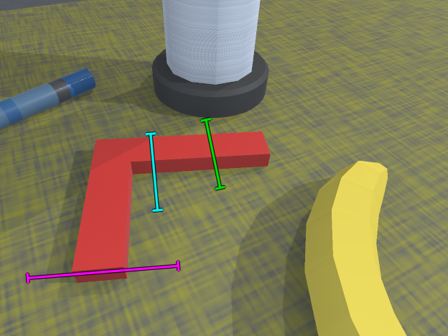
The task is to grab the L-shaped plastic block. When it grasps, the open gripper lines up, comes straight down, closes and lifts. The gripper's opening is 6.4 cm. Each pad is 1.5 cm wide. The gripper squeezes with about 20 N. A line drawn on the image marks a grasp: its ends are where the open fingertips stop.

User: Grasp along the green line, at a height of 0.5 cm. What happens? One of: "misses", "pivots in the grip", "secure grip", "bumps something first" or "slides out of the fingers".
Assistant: secure grip
